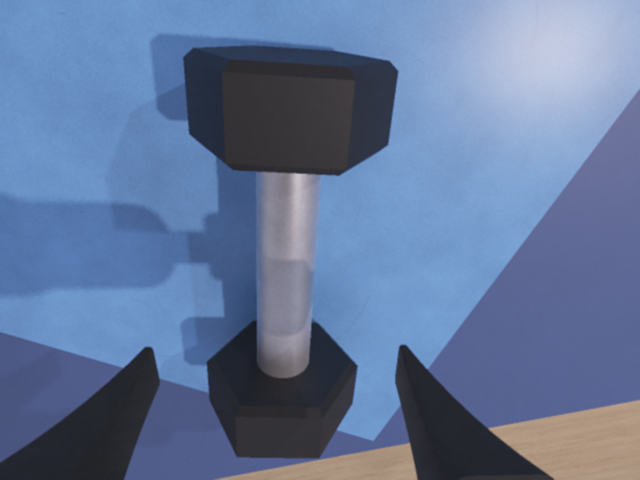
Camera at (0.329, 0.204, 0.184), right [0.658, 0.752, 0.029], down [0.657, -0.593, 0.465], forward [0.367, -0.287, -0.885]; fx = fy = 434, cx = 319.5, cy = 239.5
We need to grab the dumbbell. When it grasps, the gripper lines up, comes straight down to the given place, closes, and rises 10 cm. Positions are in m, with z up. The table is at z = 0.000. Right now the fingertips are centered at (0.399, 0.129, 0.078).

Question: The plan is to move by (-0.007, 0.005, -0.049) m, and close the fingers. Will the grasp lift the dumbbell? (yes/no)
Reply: yes

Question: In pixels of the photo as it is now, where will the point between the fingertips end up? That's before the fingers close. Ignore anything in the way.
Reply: (281, 263)

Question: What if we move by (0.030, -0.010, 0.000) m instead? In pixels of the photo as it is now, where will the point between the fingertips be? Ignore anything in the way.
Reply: (316, 425)

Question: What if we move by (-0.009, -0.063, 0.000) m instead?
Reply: (134, 438)

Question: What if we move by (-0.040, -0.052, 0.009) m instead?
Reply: (66, 398)

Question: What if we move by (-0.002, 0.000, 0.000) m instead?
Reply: (273, 360)
